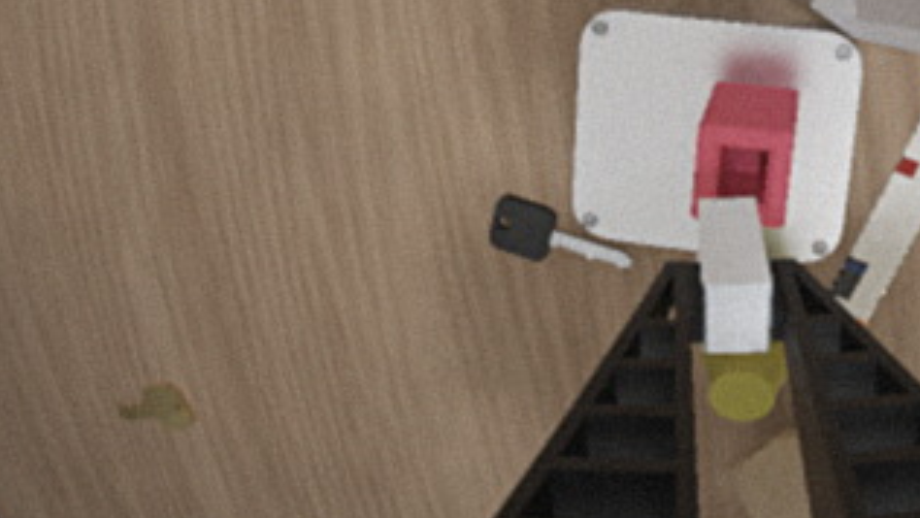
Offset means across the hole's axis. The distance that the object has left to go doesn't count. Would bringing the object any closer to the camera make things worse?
Yes
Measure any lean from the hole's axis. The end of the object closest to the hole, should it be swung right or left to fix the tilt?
It should be swung right.
